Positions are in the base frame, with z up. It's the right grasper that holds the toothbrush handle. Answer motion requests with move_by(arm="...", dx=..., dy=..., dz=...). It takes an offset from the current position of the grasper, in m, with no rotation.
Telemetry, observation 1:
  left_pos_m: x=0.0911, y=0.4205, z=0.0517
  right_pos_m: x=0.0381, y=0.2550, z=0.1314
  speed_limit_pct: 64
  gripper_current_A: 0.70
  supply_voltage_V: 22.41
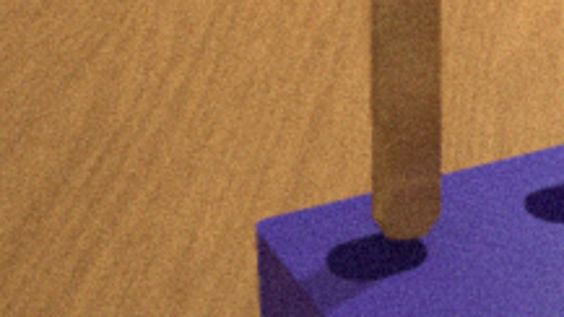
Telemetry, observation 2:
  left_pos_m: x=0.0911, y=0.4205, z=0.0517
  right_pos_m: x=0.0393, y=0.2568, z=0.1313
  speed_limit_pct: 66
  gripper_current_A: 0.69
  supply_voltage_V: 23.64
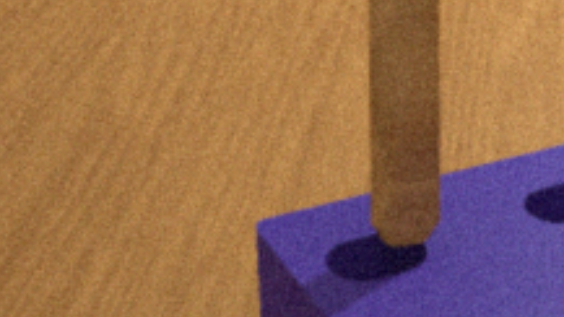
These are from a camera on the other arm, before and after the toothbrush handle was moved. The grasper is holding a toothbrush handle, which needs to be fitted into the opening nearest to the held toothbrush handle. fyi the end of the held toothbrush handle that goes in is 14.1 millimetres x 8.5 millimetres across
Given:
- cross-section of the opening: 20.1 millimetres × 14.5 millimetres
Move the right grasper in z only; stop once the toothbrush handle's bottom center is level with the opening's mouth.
move_by(arm="right", dx=0.0000, dy=0.0000, dz=-0.0015)
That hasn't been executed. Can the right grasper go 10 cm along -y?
move_by(arm="right", dx=0.0000, dy=-0.1000, dz=0.0000)
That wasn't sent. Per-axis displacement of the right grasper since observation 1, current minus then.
x=0.0012, y=0.0018, z=-0.0001
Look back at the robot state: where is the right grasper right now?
x=0.0393, y=0.2568, z=0.1313
